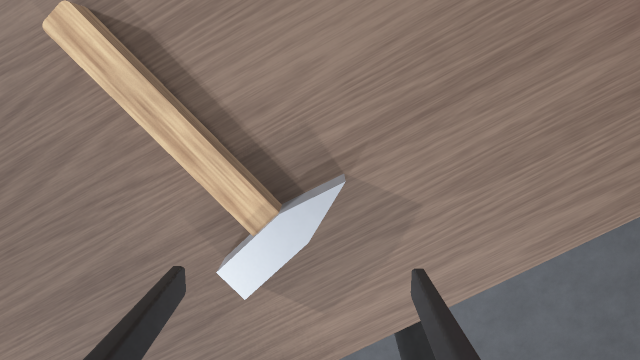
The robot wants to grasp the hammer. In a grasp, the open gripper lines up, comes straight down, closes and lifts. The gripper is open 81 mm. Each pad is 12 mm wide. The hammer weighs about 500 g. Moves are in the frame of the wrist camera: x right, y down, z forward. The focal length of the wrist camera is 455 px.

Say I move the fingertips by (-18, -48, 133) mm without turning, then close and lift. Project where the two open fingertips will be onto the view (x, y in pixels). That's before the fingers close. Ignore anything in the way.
(218, 161) and (342, 162)

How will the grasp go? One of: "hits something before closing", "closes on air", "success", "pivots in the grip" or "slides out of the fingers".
hits something before closing
